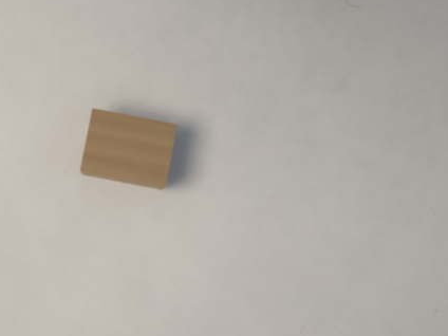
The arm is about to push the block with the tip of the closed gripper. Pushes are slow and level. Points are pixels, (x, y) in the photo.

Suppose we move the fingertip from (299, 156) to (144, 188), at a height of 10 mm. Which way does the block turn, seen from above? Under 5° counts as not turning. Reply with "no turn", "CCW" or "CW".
CW
